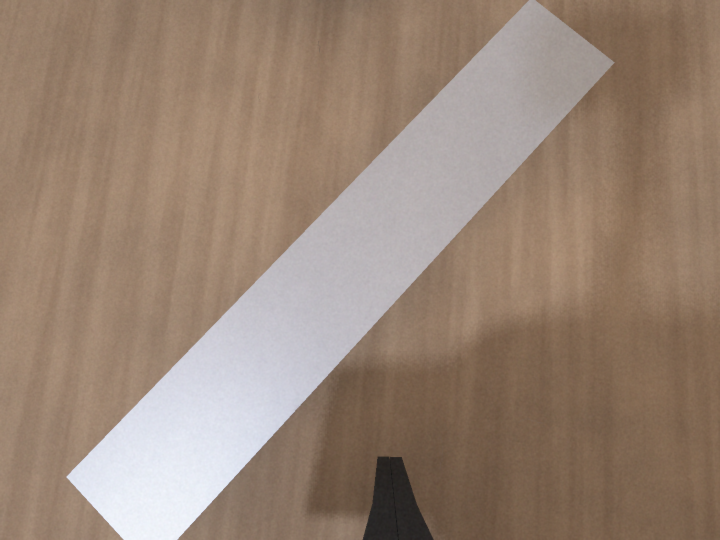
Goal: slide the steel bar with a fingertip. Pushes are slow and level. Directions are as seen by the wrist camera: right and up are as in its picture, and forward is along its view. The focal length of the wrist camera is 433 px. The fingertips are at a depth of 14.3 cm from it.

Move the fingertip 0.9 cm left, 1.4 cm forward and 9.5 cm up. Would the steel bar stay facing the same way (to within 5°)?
Yes.
